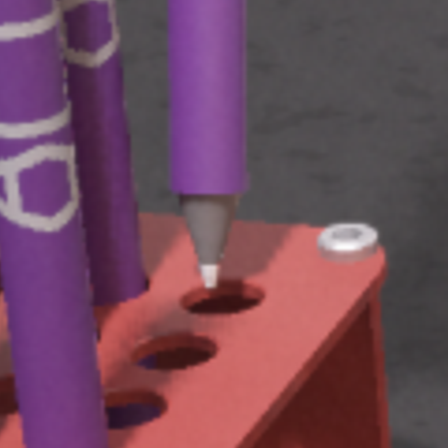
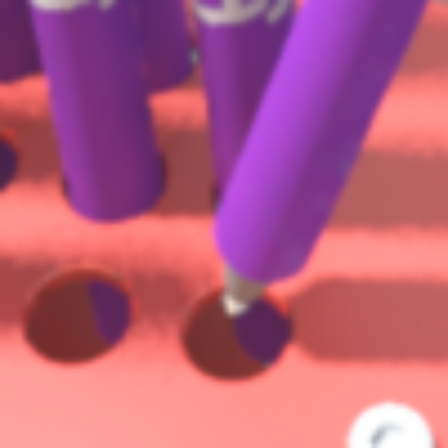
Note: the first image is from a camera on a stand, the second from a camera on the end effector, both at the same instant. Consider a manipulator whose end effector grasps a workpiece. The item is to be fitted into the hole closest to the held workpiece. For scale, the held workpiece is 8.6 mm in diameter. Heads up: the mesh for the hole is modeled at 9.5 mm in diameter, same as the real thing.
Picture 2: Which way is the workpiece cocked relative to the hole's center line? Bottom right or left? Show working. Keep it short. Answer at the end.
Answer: Bottom at (233, 308)
30 mm back along its center line: (323, 99)
If it were straight, that would be at (204, 90)
The difference has a component of 117.2 px right
At about 12.94 px/mm, that's 117.2 / 12.94 = 9.1 mm
Its top leans asin(9.1 / 30) = 18° that way, so its bottom points left
=> Left
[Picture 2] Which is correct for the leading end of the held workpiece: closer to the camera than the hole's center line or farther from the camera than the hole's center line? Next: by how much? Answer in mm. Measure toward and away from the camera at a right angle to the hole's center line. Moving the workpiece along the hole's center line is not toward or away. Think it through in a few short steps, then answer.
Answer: Picture 2: bottom at (233, 308), hole at (236, 329)
Picture 1: bottom at (209, 287), hole at (222, 296)
Let g be the gap along the axis, d the offset away from picture 2's camera, and s the offset to the right in picture 2
s ≈ 0.0 mm
In picture 2 it looks 1.8 mm out along the axis: 0.53 g + 0.85 d = 1.8
In picture 1 it looks 1.2 mm out along the axis: 0.91 g + 0.05 d + 0.41 s = 1.2
Solving: g = 1.2 mm, d = 1.3 mm
=> Farther, 1.3 mm
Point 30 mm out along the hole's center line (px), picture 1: (197, 45)
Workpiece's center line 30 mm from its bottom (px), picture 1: (207, 17)
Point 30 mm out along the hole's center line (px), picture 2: (207, 113)
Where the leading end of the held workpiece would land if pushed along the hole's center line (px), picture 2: (234, 316)
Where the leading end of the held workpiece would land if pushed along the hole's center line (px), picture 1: (210, 297)
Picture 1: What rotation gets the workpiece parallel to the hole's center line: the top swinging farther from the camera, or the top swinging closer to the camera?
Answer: Closer
